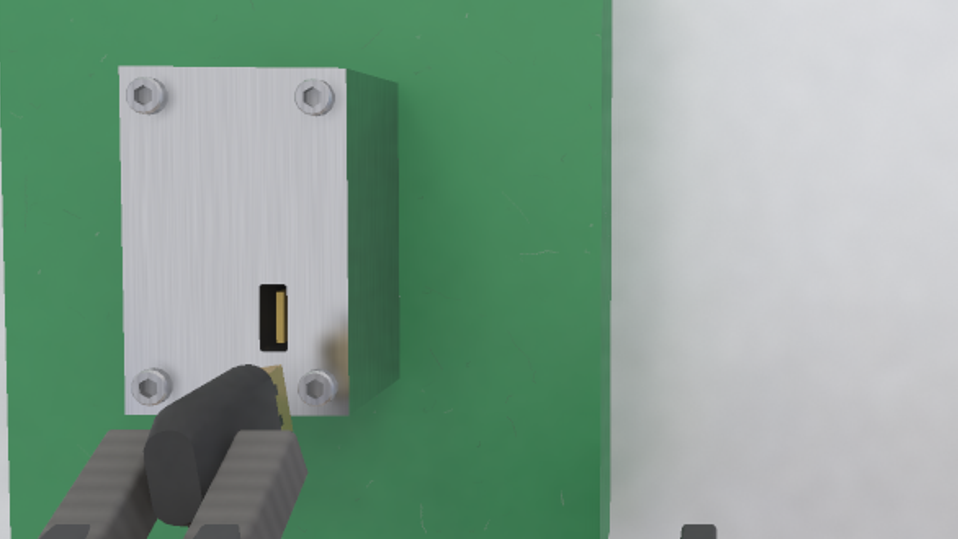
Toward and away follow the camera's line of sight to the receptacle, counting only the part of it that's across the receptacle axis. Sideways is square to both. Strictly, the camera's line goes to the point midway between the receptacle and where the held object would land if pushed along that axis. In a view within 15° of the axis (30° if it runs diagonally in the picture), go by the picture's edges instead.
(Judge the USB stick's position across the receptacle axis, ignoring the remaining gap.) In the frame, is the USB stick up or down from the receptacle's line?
It's down from the line in the frame.
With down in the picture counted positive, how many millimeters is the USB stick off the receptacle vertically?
13.5 mm
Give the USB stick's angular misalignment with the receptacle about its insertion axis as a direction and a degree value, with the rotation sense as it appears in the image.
anticlockwise 9 deg
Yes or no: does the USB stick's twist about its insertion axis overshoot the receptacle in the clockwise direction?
No
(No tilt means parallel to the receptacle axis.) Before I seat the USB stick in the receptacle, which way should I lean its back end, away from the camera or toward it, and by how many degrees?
Away from the camera, by 6 degrees.
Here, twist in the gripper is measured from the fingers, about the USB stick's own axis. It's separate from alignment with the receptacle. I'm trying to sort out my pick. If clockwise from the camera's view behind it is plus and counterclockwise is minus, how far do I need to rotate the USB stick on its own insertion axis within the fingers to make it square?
9°
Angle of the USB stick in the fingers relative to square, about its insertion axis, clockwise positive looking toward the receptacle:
-9°
